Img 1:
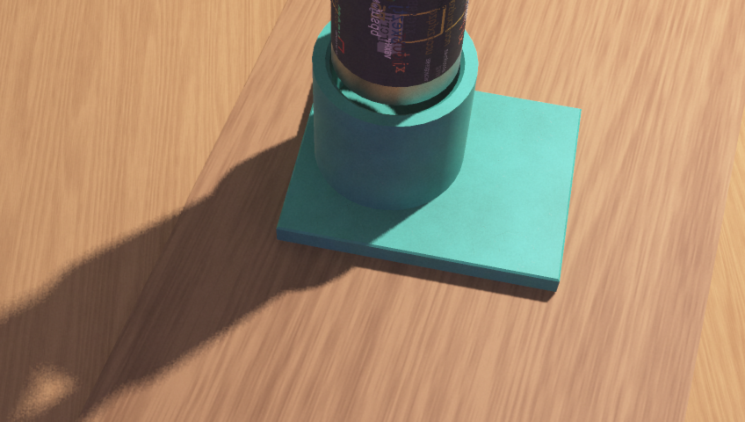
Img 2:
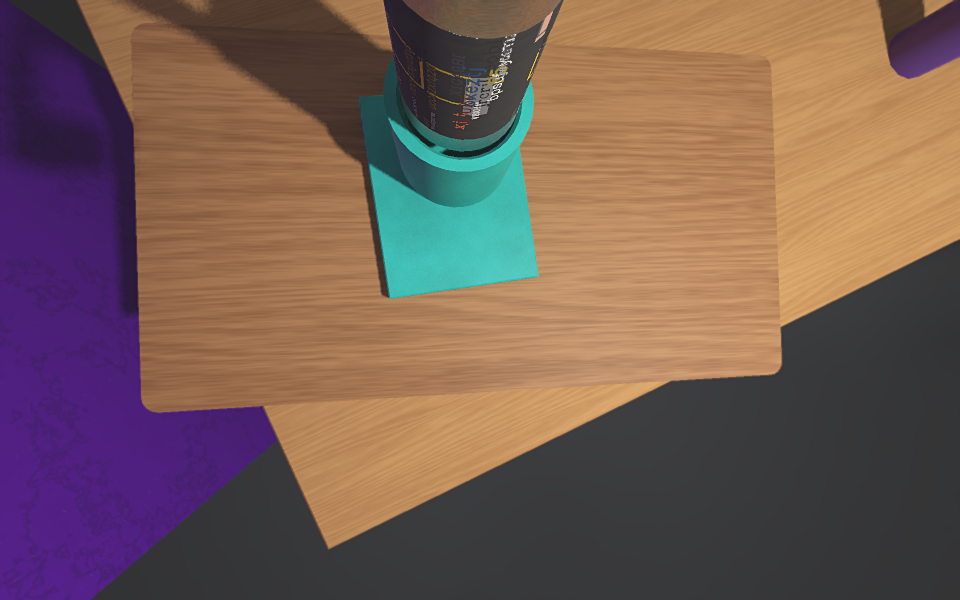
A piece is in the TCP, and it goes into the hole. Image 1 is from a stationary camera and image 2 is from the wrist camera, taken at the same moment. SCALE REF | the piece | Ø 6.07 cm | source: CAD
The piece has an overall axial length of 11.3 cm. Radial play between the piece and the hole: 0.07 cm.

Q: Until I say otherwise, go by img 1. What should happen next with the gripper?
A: It's lined up and straight, so slide it straight in.

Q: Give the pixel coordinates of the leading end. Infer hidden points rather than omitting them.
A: x=395, y=56

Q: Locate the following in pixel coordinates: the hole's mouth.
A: x=395, y=60

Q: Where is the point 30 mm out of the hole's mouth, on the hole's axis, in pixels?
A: x=398, y=16

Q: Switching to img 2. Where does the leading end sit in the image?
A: x=460, y=94

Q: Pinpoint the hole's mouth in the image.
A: x=460, y=96

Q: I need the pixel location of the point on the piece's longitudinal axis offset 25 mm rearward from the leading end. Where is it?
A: x=464, y=62

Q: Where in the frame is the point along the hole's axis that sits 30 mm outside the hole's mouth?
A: x=464, y=57

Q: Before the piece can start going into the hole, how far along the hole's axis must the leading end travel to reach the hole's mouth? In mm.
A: 2 mm

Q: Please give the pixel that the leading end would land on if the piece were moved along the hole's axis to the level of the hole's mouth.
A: x=460, y=96

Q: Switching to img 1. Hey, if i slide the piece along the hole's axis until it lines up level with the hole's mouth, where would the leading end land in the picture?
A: x=395, y=60
